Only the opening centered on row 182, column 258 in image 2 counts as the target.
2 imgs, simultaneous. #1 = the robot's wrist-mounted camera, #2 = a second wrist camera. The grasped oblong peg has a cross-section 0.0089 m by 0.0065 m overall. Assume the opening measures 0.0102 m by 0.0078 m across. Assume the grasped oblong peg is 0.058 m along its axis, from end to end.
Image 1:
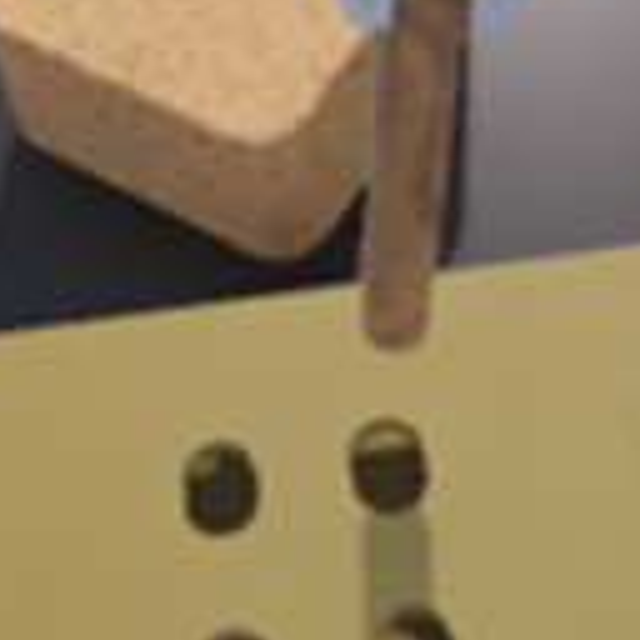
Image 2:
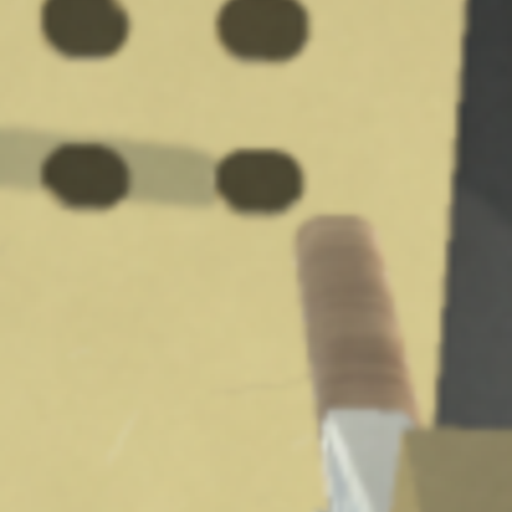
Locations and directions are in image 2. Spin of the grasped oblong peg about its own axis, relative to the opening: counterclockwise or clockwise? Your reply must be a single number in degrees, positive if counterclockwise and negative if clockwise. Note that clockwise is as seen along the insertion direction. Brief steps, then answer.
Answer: Across its tip, its midline runs from x=293, y=242 to x=379, y=245
Matched to the opening, that would run from x=293, y=244 to x=379, y=243
So it's rolled about 3° clockwise
Answer: -3
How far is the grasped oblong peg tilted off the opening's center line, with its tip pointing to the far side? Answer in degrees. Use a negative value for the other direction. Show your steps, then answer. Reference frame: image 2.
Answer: Tip at x=336, y=243
30 mm back along its center line: x=364, y=395
If it were straight, that would be at x=330, y=347
The difference has a component of 45.5 px to the far side
At about 10.7 px/mm, that's 45.5 / 10.7 = 4.3 mm
Its rear end leans asin(4.3 / 30) = 8° that way, so its tip points to the near side
Answer: -8
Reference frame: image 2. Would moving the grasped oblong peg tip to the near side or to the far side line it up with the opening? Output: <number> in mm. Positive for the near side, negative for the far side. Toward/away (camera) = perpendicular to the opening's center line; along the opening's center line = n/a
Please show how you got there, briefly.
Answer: Image 2: tip at x=336, y=243, opening at x=258, y=182
Image 1: tip at x=393, y=315, opening at x=388, y=465
Let g be the gap along the axis, d the offset away from image 2's camera, and s the offset to the right in image 2
s ≈ 9.0 mm
In image 2 it looks 4.4 mm out along the axis: 0.27 g + 0.96 d - 0.09 s = 4.4
In image 1 it looks 13.5 mm out along the axis: 0.46 g - 0.1 d + 0.88 s = 13.5
Solving: g = 12.5 mm, d = 1.9 mm
Answer: 1.9
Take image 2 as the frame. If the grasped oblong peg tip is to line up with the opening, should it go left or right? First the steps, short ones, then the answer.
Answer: Tip at x=336, y=243, opening at x=258, y=182
Gap along the axis ≈ 12.5 mm
Pushed straight in, it lands at x=338, y=209
Its miss has a component of 82.9 px right
Scale that way ≈ 9.18 px/mm
Offset = 82.9 / 9.18 = 9.0 mm
Answer: left
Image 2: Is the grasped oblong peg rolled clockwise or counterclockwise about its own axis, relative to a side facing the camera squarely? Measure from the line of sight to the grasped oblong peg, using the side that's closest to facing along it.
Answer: clockwise
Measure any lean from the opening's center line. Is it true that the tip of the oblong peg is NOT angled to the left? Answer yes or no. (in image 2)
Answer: no
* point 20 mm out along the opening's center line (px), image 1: x=370, y=360
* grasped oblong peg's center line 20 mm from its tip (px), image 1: x=406, y=175
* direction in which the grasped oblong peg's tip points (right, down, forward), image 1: [0.00, 0.78, 0.62]
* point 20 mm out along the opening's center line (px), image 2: x=246, y=237
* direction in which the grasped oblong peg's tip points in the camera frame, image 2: [0.02, -0.55, 0.83]
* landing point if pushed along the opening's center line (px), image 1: x=403, y=381
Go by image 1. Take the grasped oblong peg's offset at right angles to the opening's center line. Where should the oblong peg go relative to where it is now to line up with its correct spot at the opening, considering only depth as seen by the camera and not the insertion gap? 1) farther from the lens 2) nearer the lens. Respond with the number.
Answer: 2
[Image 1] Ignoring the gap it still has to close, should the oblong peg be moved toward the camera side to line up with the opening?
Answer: Yes
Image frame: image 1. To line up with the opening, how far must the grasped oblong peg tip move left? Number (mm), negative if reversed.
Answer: 2.8
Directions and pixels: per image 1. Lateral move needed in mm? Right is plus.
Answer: -2.8 mm
